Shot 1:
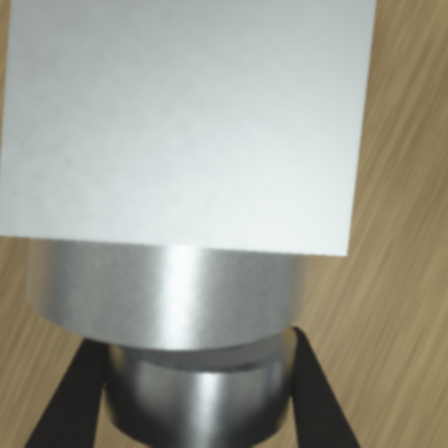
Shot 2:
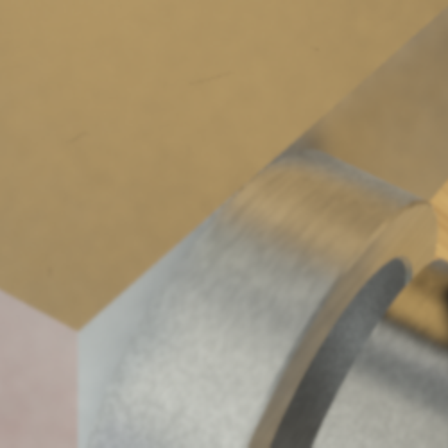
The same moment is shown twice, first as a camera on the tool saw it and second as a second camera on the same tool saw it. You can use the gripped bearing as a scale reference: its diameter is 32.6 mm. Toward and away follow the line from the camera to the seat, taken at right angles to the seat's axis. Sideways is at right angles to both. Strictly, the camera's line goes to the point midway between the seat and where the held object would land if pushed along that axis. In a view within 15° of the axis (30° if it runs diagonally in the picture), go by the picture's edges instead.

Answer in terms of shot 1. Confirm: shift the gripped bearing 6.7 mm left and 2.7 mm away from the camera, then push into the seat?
Yes. It's already straight, so go ahead.
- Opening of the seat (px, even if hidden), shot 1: [169, 289]
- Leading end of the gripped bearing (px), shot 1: [204, 328]
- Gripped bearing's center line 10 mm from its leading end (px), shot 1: [199, 384]
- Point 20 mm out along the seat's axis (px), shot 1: [159, 396]
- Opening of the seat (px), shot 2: [339, 392]
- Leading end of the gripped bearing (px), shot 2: [376, 397]
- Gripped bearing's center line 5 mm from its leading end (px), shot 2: [416, 418]
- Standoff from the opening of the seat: 5.7 mm
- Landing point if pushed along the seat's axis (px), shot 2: [331, 374]
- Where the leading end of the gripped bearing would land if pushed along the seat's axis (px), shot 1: [207, 297]
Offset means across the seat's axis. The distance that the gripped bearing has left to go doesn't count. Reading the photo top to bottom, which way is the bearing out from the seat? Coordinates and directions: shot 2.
Toward the top
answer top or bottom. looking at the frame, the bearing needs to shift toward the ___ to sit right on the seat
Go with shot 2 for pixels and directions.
bottom
